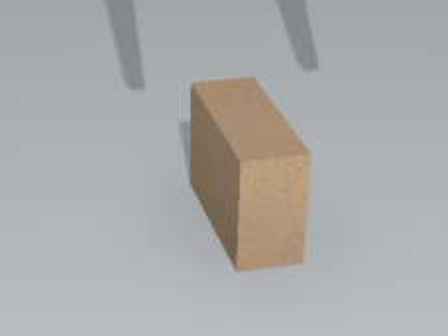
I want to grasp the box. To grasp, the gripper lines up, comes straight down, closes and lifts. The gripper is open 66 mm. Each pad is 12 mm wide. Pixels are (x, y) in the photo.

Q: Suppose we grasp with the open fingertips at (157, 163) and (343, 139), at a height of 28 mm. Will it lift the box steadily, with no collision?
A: Yes.
